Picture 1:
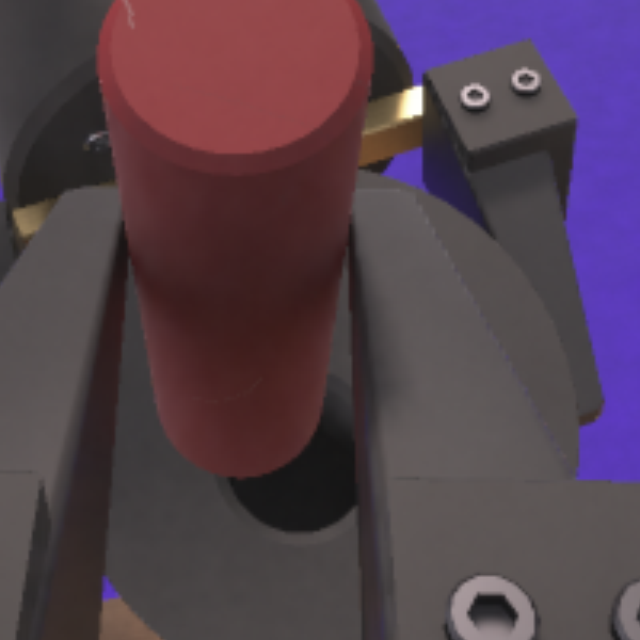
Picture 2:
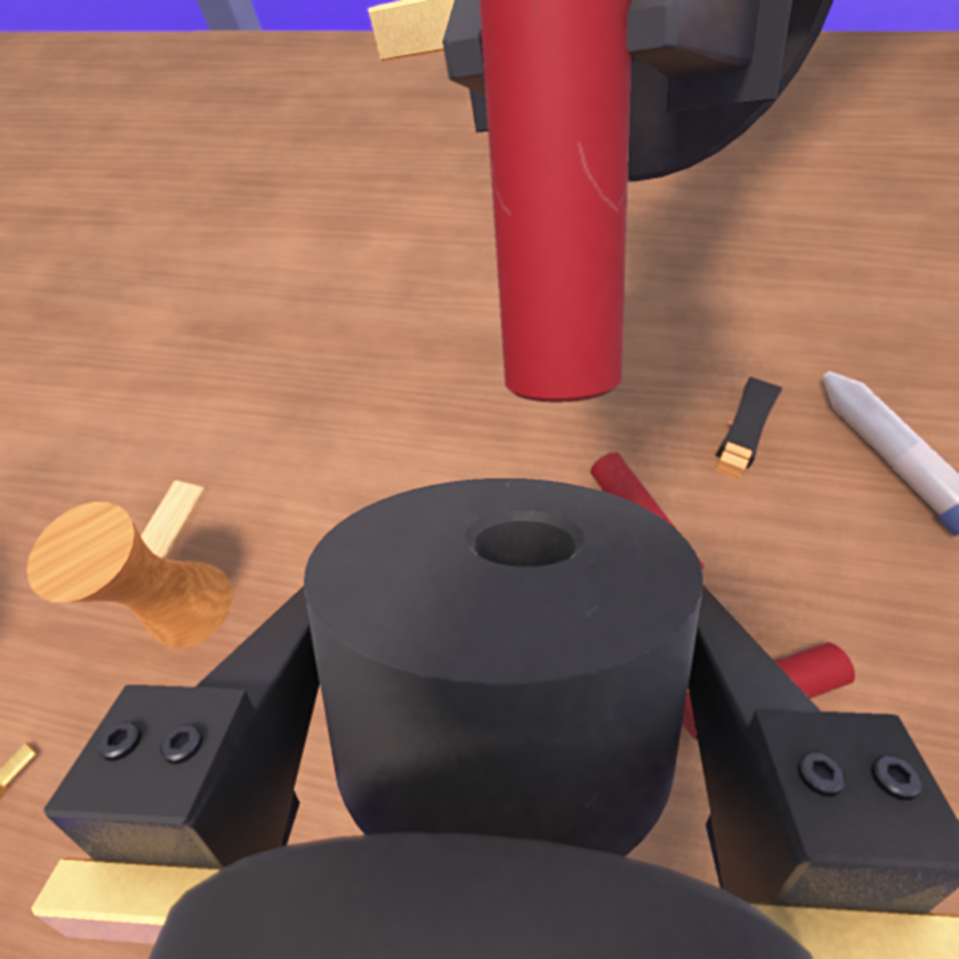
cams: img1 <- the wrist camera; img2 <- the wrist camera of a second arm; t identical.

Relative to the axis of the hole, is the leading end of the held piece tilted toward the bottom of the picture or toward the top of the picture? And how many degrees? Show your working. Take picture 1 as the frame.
Leading end at [239, 394]
50 mm back along its center line: [236, 187]
If it were straight, that would be at [215, 240]
The difference has a component of 53.9 px toward the top of the picture
At about 12.56 px/mm, that's 53.9 / 12.56 = 4.3 mm
Its back end leans asin(4.3 / 50) = 5° that way, so its leading end points toward the bottom of the picture
Final answer: Down, 5 degrees
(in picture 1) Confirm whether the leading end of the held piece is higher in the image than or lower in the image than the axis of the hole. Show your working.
Leading end at [239, 394], hole at [297, 452]
Gap along the axis ≈ 27.7 mm
Pushed straight in, it lands at [247, 445]
Its miss has a component of 7.9 px toward the top of the picture
Scale that way ≈ 8.36 px/mm
Offset = 7.9 / 8.36 = 0.9 mm
Final answer: Higher
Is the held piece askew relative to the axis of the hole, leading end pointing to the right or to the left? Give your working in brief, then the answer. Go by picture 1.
Leading end at [239, 394]
50 mm back along its center line: [236, 187]
If it were straight, that would be at [215, 240]
The difference has a component of 21.0 px to the right
At about 13.15 px/mm, that's 21.0 / 13.15 = 1.6 mm
Its back end leans asin(1.6 / 50) = 2° that way, so its leading end points to the left
Final answer: Left
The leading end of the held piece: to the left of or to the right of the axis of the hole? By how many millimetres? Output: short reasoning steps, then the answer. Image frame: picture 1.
Leading end at [239, 394], hole at [297, 452]
Gap along the axis ≈ 27.7 mm
Pushed straight in, it lands at [247, 445]
Its miss has a component of 50.3 px to the left
Scale that way ≈ 8.02 px/mm
Offset = 50.3 / 8.02 = 6.3 mm
Final answer: Left, 6.3 mm
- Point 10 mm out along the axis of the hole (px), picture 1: [297, 436]
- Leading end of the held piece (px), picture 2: [562, 386]
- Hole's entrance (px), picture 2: [524, 536]
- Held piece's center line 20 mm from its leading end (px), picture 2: [560, 246]
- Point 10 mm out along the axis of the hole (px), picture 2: [525, 484]
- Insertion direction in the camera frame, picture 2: [0.02, 0.93, 0.38]
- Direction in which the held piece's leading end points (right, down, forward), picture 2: [0.08, 0.89, 0.44]
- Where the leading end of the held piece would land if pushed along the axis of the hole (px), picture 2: [557, 543]
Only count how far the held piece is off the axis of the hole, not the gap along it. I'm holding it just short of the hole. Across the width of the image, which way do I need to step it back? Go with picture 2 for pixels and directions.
To the left.
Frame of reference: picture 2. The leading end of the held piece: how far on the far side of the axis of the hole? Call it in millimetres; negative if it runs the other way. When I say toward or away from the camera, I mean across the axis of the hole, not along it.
-2.5
